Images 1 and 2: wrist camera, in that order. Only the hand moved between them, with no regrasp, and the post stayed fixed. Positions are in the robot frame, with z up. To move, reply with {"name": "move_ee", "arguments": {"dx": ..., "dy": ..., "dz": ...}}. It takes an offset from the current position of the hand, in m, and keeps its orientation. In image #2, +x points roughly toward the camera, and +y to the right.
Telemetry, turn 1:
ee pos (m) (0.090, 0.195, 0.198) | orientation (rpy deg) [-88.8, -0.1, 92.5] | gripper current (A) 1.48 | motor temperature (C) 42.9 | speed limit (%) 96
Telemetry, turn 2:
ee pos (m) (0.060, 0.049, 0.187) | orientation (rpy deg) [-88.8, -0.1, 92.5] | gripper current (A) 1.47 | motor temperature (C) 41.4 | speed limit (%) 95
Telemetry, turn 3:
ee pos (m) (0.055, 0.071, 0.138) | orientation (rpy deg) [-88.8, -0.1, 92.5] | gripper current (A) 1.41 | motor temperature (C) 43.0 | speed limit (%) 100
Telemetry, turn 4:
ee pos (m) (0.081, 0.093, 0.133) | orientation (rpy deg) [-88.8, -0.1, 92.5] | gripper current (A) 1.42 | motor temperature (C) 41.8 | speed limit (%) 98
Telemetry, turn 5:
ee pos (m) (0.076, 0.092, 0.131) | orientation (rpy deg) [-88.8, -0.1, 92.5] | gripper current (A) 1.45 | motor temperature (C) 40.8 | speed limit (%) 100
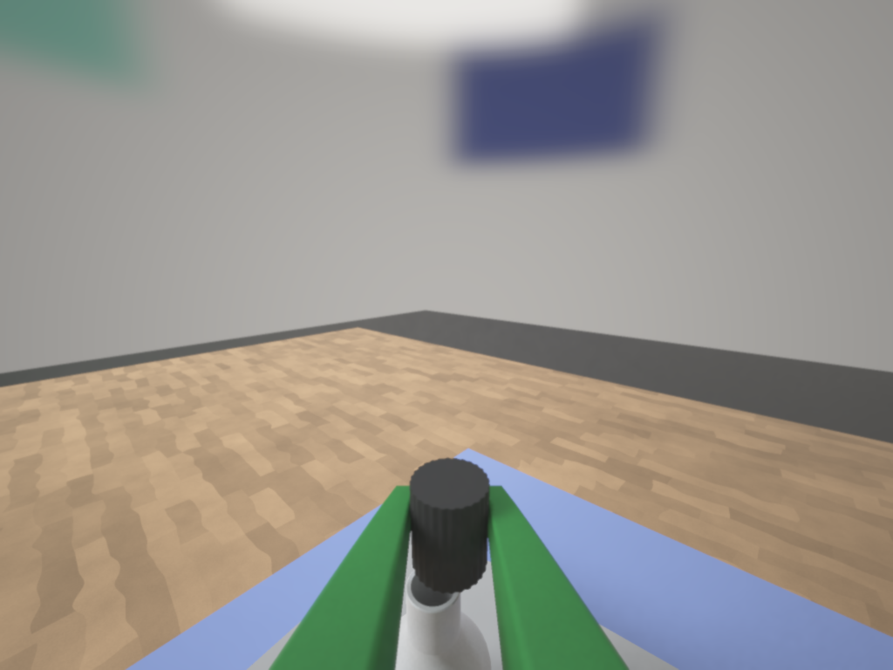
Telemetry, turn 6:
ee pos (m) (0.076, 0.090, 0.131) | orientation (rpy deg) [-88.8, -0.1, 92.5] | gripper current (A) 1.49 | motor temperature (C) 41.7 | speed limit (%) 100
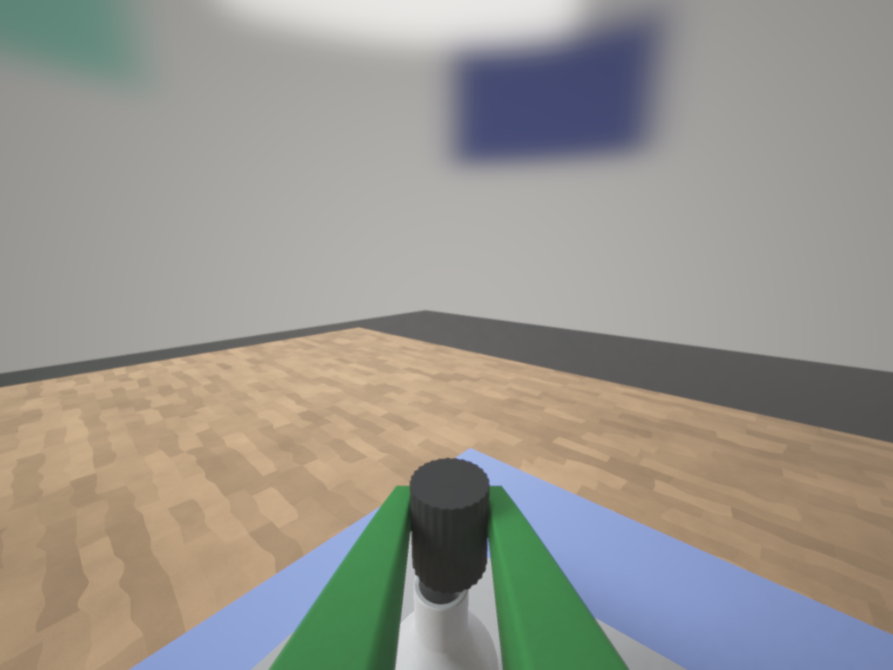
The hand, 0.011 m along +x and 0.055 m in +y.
{"name": "move_ee", "arguments": {"dx": 0.011, "dy": 0.055, "dz": 0.000}}
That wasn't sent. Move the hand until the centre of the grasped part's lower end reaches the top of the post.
{"name": "move_ee", "arguments": {"dx": 0.001, "dy": -0.002, "dz": -0.008}}
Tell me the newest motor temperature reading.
41.7 C
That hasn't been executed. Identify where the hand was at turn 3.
(0.055, 0.071, 0.138)
